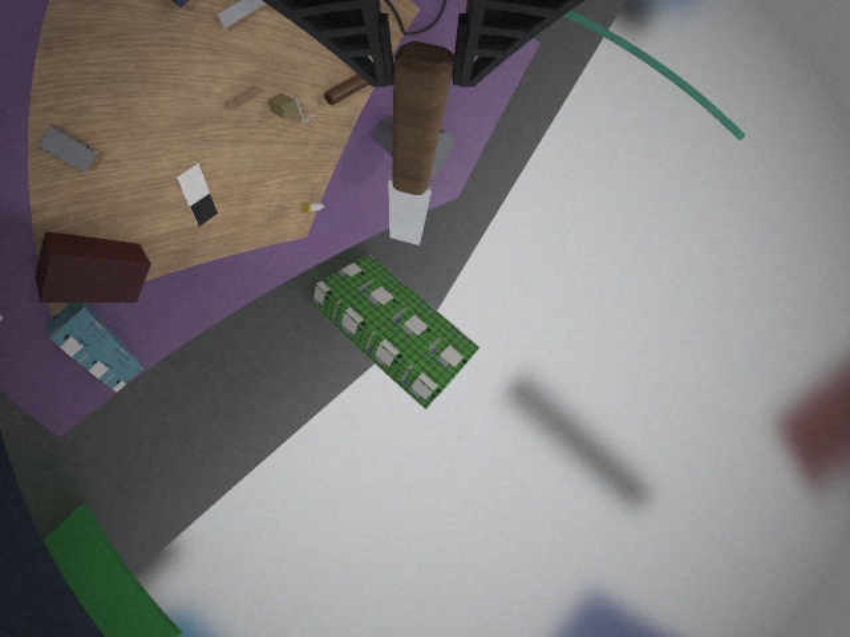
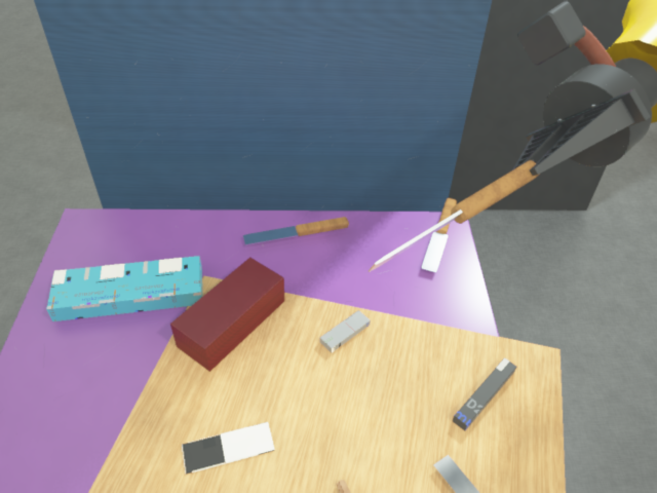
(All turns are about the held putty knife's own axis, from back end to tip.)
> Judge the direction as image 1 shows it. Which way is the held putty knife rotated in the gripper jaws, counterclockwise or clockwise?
Clockwise
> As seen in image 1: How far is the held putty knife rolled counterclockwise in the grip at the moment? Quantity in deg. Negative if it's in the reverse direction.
-15
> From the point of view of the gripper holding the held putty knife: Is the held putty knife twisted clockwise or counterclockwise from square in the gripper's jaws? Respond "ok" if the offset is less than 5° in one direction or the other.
Clockwise
